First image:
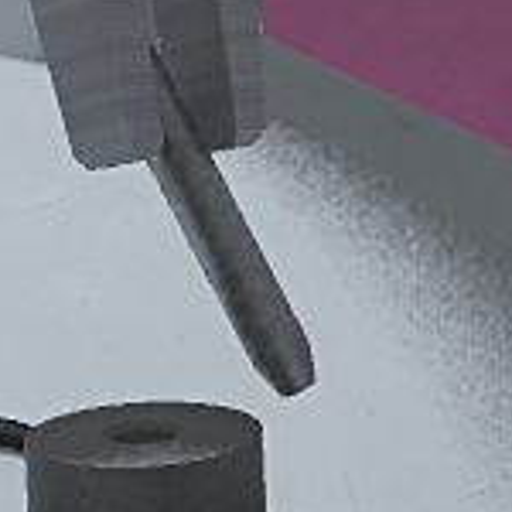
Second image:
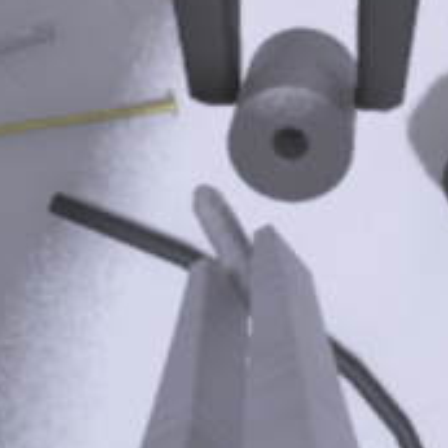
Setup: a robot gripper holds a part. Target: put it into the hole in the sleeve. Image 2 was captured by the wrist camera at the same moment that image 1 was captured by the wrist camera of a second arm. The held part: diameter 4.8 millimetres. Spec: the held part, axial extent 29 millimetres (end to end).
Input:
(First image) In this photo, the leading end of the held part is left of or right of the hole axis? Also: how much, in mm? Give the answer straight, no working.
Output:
Right, 12.1 mm

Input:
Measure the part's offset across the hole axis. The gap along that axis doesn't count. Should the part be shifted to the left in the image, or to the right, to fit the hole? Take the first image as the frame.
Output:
It should be shifted to the left.

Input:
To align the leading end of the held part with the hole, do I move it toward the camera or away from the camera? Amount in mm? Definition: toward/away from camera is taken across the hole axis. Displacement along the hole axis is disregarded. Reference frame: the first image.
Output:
Toward, 7.8 mm

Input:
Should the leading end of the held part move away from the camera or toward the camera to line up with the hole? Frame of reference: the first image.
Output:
Toward

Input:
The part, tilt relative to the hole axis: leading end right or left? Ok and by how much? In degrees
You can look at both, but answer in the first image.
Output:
Right, 25°

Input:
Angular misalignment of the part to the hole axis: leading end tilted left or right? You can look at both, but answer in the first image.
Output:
Right

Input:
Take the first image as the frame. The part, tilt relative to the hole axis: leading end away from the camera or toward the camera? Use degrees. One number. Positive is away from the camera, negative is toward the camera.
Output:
-2
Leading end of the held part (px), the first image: (299, 388)
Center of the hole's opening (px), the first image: (142, 432)
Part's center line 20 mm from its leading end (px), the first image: (181, 162)
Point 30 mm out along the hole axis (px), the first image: (119, 29)
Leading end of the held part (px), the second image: (203, 193)
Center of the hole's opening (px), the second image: (290, 145)
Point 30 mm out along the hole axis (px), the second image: (267, 260)
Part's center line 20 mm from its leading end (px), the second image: (246, 270)
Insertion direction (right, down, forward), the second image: [0.10, -0.34, 0.94]
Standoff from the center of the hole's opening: 0.8 mm
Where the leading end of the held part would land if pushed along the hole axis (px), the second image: (204, 191)
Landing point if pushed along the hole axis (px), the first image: (299, 398)

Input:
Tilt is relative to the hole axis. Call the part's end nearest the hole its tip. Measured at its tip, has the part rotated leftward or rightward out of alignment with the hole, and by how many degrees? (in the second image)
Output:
Leftward, 24°

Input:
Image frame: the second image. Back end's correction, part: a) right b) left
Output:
b
